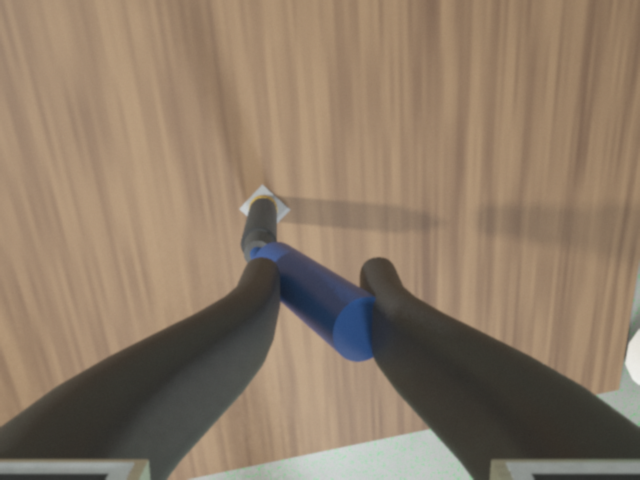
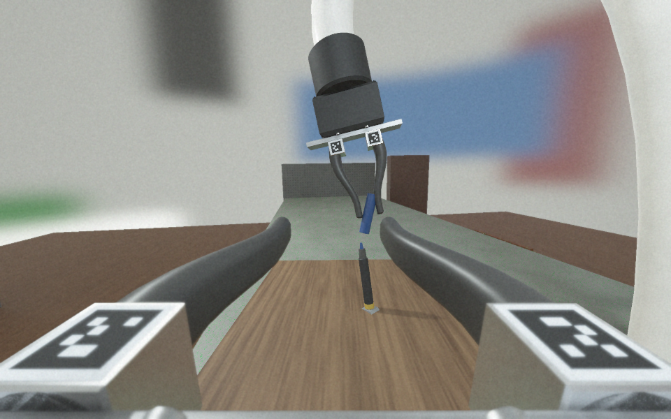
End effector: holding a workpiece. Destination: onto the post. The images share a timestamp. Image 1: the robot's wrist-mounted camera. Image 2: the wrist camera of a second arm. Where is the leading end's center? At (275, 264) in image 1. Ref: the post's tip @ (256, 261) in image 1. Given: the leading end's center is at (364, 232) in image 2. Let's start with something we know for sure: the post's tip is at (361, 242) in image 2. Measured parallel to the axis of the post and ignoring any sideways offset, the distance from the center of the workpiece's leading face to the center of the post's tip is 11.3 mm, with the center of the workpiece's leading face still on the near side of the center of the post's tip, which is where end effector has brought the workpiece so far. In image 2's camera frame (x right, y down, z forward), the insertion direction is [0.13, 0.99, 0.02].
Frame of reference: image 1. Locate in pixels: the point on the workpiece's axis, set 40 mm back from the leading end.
(343, 314)
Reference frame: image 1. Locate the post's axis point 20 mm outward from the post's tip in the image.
(253, 283)
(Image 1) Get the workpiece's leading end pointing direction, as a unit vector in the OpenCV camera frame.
[-0.40, -0.20, 0.89]
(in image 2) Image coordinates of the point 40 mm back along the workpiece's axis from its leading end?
(371, 200)
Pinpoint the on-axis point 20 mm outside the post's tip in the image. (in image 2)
(358, 226)
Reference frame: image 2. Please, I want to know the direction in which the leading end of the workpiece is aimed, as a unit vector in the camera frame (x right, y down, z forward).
[-0.20, 0.98, 0.05]
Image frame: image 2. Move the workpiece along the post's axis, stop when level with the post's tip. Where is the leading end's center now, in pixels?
(365, 242)
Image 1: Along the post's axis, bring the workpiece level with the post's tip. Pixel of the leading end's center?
(275, 253)
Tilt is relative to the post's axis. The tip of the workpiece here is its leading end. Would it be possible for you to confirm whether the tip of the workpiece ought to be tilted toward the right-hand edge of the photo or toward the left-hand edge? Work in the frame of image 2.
It ought to be tilted toward the right-hand edge.
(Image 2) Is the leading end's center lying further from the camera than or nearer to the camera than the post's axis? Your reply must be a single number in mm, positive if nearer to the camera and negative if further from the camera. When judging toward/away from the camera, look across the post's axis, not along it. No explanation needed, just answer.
-2.0
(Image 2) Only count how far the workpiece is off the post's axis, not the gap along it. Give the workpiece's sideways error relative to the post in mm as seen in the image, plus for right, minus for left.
+5.3 mm
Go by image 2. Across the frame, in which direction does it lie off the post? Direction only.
right
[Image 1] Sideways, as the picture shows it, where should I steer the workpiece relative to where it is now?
Further left
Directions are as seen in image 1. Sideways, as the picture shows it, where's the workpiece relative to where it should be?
Too far right
